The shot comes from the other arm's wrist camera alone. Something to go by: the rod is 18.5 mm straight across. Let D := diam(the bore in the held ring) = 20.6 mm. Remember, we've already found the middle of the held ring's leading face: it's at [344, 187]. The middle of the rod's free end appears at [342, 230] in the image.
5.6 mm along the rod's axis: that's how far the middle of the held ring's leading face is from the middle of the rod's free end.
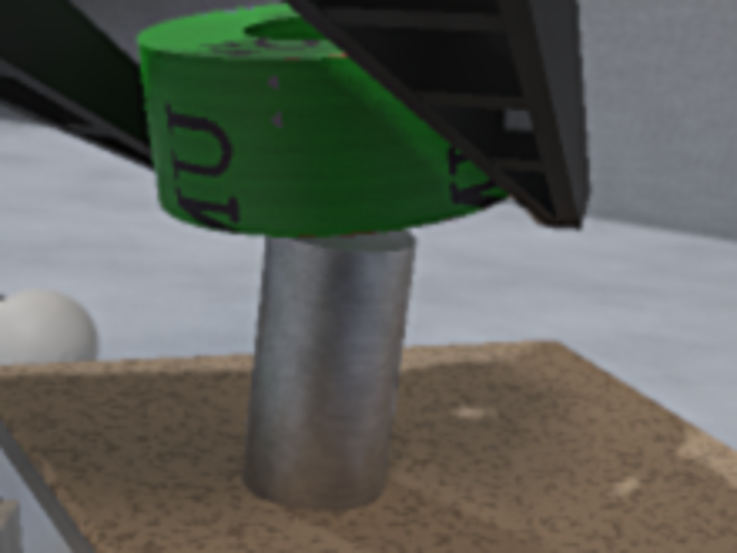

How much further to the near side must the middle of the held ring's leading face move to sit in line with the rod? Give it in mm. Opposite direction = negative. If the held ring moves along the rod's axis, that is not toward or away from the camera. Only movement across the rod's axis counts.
-1
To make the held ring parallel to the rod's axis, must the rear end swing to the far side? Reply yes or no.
Yes
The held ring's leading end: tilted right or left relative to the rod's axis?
Right
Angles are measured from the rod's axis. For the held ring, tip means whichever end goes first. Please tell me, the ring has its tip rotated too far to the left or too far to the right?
Too far to the right.
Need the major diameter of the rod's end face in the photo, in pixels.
151 px
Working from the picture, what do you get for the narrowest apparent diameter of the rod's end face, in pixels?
37 px
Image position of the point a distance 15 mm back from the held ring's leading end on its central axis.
[334, 64]
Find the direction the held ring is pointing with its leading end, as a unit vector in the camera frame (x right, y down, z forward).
[0.02, 0.93, 0.36]
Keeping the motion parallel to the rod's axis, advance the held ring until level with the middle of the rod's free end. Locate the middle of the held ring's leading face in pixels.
[339, 231]
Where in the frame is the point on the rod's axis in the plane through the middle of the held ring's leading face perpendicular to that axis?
[347, 186]
